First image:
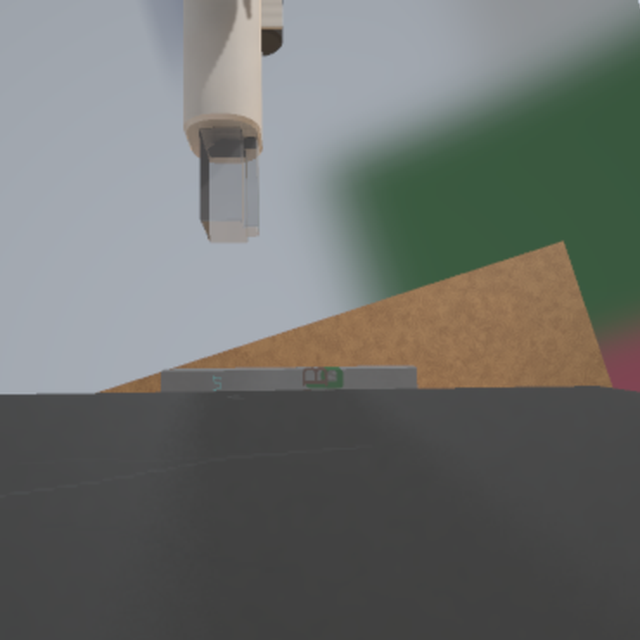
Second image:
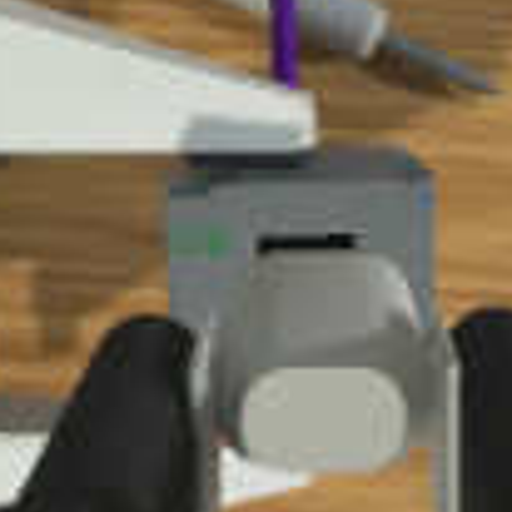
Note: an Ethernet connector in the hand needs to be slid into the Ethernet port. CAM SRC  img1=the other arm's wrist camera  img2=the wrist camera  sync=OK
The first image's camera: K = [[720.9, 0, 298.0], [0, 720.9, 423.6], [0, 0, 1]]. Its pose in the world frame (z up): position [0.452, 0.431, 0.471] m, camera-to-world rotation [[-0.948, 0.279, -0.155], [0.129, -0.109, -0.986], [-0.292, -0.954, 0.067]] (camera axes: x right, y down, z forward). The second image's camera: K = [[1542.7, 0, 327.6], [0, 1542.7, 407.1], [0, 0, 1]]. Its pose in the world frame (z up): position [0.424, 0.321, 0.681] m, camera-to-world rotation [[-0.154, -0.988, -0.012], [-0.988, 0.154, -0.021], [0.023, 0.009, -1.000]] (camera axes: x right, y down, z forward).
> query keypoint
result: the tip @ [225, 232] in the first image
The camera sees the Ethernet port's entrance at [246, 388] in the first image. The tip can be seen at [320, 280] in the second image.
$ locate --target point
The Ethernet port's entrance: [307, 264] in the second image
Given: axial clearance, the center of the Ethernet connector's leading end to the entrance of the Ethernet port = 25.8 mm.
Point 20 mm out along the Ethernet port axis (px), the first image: [245, 266]
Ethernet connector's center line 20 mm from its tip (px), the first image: [224, 113]
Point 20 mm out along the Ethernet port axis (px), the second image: [316, 298]
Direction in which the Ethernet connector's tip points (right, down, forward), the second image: [-0.01, -0.29, 0.96]
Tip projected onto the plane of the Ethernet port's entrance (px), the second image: [308, 238]
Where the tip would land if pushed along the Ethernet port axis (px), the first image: [226, 388]
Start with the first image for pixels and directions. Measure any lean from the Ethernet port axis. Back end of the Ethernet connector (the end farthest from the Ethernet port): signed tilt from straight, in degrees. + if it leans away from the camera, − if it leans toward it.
-3°
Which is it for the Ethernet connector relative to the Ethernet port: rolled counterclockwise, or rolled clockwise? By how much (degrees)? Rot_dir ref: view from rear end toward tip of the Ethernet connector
Clockwise, 1 degree
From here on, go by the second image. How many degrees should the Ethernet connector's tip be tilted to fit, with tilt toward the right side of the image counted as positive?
-3°
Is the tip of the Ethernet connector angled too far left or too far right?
Too far right
